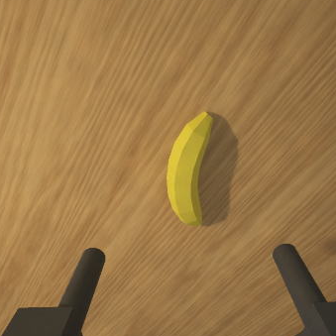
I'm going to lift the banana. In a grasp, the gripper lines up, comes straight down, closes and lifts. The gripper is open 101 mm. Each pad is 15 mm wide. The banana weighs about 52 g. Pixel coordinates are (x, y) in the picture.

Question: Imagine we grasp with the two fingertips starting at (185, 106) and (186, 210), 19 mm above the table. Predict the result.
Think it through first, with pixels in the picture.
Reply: Way in: a finger hits the banana at (183, 213).
Answer: A finger hits the banana on the way in.
